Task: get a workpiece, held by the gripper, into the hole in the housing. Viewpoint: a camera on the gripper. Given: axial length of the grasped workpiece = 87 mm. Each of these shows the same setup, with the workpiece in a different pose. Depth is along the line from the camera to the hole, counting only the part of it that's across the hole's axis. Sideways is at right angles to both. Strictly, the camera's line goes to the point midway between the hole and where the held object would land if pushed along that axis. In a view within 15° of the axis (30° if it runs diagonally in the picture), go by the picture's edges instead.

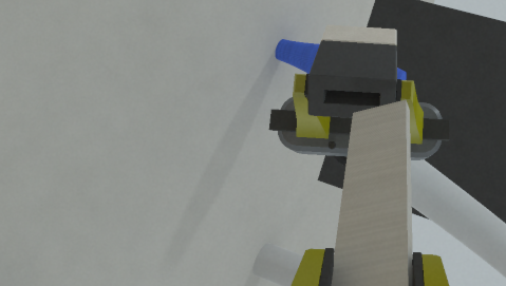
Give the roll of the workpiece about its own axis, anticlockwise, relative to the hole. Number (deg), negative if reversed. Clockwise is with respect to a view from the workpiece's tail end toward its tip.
21
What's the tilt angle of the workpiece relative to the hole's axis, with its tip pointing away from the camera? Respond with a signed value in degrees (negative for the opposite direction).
-7
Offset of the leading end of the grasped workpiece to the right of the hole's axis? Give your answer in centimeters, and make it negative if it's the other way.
1.14
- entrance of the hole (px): x=351, y=98

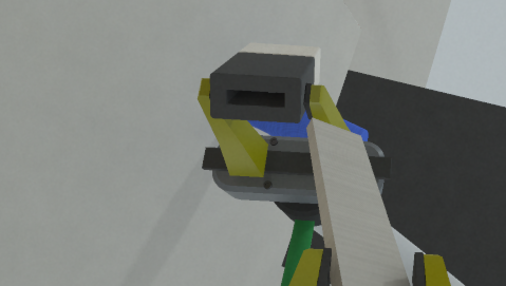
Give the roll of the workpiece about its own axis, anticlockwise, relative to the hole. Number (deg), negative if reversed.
-25
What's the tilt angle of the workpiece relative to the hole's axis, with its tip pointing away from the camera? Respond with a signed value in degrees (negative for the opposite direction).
-3
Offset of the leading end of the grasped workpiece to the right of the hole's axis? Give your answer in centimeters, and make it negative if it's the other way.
3.12
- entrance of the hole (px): x=255, y=98

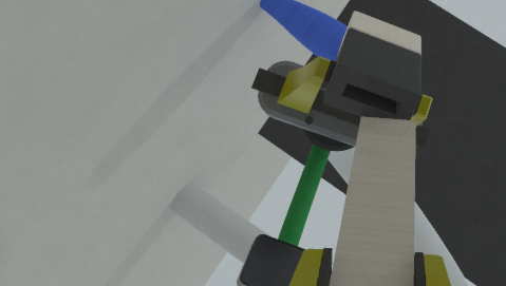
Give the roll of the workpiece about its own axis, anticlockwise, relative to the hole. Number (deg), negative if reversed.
18
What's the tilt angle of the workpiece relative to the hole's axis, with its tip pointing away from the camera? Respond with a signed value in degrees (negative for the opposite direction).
0
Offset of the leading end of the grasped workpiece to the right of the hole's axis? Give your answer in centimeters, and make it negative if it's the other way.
0.73
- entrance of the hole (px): x=371, y=99

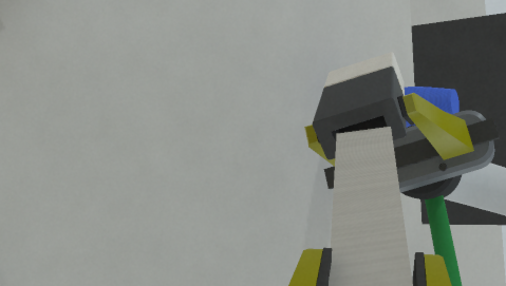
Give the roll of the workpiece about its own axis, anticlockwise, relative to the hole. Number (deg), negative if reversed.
-12
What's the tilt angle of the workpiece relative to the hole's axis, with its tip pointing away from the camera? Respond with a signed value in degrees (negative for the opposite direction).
-2
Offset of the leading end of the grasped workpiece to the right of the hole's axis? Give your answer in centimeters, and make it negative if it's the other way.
0.22
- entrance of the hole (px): x=359, y=129

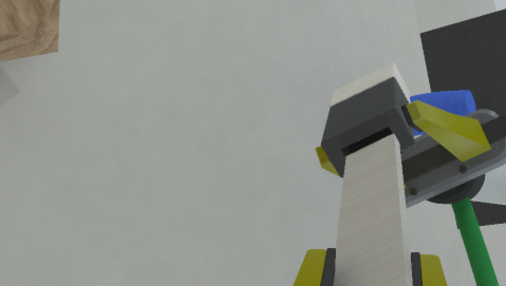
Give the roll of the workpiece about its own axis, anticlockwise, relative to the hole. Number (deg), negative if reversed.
0
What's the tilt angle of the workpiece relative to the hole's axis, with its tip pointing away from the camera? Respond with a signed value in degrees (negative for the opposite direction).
2
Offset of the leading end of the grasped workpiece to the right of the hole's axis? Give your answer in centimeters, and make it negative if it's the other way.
0.20
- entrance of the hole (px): x=367, y=144

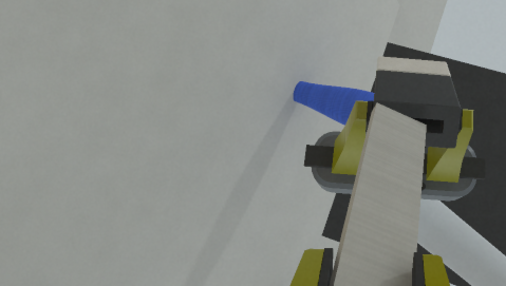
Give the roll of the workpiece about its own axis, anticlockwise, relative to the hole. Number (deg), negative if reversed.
-21
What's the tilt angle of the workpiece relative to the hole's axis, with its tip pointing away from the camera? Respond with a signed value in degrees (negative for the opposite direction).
-10
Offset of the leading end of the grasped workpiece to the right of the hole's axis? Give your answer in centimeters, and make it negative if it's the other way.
-0.60
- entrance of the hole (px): x=415, y=125

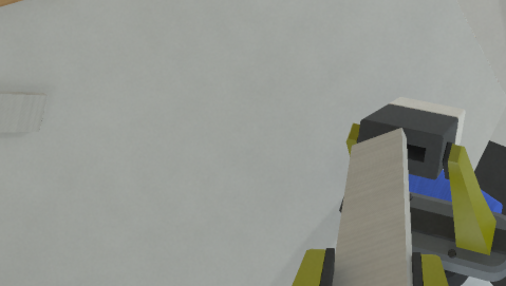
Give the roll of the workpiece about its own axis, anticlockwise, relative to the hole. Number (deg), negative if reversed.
28
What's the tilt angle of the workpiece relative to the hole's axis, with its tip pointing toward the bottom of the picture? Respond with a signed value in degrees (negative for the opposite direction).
-14
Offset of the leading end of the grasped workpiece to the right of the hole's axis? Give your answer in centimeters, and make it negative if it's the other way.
-0.60
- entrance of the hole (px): x=398, y=149
